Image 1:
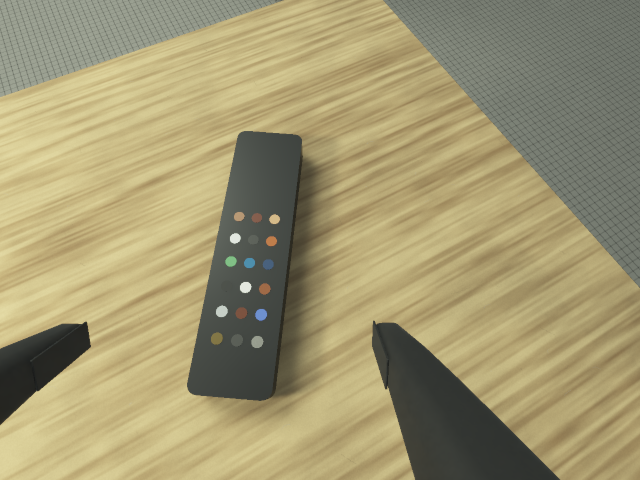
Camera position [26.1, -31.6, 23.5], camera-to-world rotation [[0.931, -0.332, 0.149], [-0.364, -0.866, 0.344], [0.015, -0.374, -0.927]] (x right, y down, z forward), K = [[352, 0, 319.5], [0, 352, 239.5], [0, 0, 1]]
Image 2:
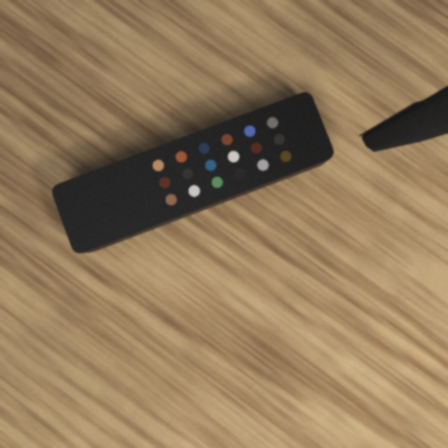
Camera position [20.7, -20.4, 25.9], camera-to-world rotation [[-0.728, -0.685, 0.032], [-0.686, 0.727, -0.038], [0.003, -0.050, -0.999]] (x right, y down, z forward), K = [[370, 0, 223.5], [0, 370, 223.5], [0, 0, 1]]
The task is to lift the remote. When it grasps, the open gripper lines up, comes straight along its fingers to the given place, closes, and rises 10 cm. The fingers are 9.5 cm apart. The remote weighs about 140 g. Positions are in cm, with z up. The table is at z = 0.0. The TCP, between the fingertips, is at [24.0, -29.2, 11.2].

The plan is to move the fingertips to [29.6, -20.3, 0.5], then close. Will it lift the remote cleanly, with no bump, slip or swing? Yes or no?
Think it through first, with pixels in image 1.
Open fingertips: [238, 207] and [369, 208]
Their height above the table: 0.5 cm
Way in: a finger hits the remote at [232, 218].
Answer: No
